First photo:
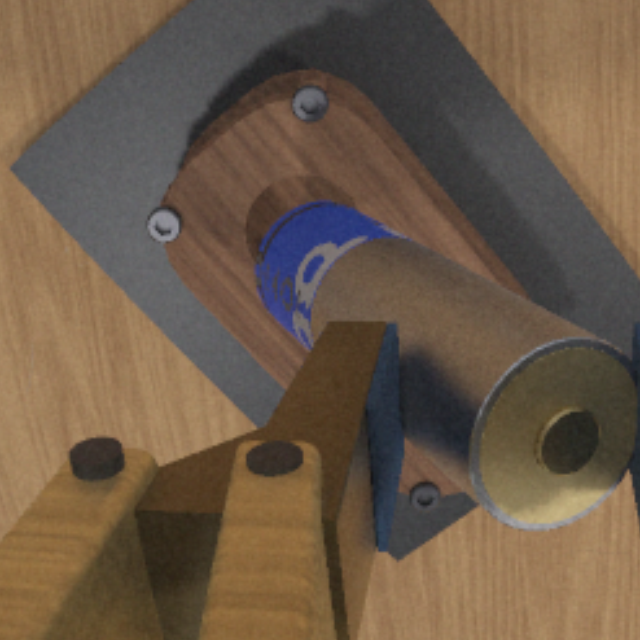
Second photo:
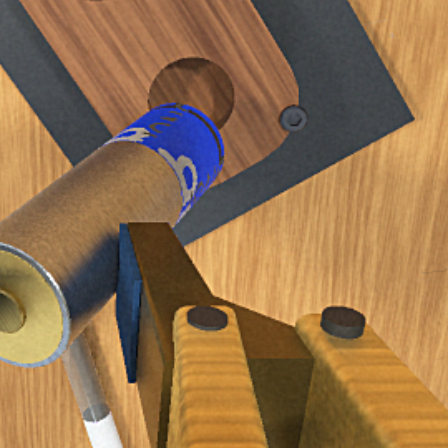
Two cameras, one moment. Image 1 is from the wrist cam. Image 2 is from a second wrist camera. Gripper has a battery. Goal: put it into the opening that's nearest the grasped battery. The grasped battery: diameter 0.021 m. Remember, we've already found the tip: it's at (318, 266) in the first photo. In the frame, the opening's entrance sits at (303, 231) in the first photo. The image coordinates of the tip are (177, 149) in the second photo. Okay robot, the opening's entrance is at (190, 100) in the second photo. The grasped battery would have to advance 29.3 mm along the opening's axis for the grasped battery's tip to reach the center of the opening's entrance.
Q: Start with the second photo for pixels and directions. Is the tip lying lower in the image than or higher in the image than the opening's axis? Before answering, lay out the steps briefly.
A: Tip at (177, 149), opening at (190, 100)
Gap along the axis ≈ 29.3 mm
Pushed straight in, it lands at (176, 115)
Its miss has a component of 16.2 px toward the bottom of the picture
Scale that way ≈ 3.87 px/mm
Offset = 16.2 / 3.87 = 4.2 mm
=> lower

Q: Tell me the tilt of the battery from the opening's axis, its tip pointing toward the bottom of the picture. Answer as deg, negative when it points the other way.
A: -4

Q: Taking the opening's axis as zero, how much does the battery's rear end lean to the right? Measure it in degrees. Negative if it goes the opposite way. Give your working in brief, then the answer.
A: Tip at (177, 149)
50 mm back along its center line: (70, 248)
If it were straight, that would be at (182, 243)
The difference has a component of 111.7 px to the left
At about 6.25 px/mm, that's 111.7 / 6.25 = 17.9 mm
Its rear end leans asin(17.9 / 50) = 21° that way, so its tip points to the right
=> -21

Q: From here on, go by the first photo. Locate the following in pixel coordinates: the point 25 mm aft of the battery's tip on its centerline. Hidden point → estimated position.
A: (382, 311)

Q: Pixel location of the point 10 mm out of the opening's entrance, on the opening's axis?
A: (302, 250)

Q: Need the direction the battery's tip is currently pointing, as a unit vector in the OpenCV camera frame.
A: [-0.50, -0.29, 0.81]

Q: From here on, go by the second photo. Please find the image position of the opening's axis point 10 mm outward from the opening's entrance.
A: (192, 109)

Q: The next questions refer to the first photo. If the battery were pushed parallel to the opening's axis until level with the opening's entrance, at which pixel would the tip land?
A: (320, 208)

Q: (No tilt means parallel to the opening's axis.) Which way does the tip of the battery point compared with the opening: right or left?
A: Left
